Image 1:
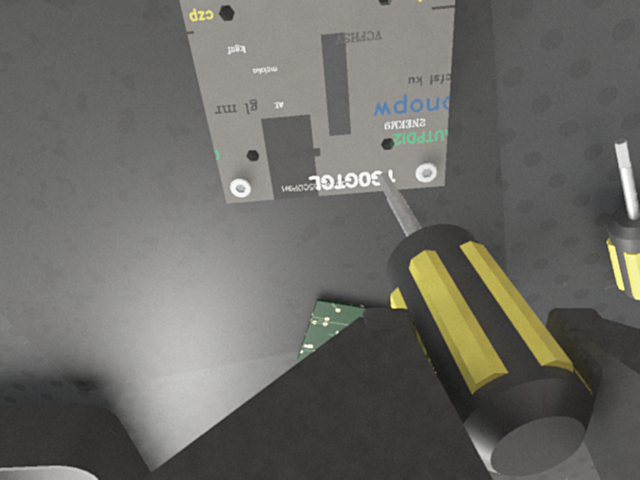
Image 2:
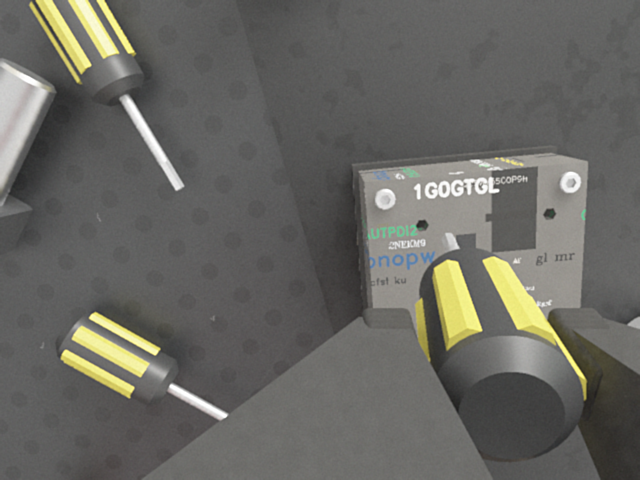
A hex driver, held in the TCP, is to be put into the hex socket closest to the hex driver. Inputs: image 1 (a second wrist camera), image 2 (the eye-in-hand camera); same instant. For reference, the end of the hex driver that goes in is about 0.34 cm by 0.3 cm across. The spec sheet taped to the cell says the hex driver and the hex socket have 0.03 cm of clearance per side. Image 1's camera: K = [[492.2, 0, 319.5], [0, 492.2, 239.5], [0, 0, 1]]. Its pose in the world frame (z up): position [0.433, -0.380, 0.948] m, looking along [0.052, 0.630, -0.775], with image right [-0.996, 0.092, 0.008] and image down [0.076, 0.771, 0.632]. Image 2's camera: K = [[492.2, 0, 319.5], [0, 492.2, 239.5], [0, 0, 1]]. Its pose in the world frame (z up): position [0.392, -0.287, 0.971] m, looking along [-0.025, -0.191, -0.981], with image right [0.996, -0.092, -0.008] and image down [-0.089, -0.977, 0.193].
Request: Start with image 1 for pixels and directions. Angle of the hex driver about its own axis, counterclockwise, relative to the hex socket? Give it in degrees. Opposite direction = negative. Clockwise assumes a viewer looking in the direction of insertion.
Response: -5

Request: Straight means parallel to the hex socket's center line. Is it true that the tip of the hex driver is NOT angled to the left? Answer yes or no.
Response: no
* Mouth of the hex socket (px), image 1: (387, 144)
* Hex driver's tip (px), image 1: (383, 177)
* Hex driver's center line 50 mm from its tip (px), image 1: (460, 313)
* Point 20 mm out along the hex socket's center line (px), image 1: (397, 177)
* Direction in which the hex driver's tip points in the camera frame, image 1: [-0.15, -0.55, 0.82]
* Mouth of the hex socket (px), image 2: (422, 225)
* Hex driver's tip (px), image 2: (448, 238)
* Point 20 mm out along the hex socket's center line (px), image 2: (437, 244)
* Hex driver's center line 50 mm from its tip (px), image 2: (478, 323)
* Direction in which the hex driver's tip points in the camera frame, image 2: [0.15, -0.28, 0.95]
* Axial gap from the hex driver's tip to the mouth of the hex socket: 18.1 mm
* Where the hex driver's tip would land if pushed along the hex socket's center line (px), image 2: (432, 222)
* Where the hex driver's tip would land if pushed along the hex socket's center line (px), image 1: (376, 147)
